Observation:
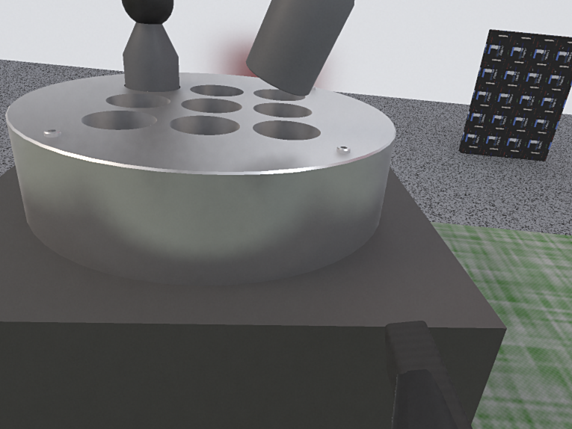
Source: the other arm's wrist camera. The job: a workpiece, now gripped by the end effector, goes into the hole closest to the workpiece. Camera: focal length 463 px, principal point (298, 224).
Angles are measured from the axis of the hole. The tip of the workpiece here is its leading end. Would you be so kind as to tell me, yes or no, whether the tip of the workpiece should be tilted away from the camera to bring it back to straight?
No

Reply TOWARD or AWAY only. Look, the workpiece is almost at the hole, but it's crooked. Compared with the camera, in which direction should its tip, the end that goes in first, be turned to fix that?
TOWARD

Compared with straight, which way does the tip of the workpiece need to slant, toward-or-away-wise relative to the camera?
Toward the camera

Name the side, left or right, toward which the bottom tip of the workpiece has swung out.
left

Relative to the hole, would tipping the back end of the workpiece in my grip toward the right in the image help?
No

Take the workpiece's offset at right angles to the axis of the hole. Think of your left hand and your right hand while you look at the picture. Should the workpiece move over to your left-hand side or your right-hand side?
It should move over to the right-hand side.

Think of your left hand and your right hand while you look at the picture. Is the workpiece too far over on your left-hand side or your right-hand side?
It's too far over on the left-hand side.
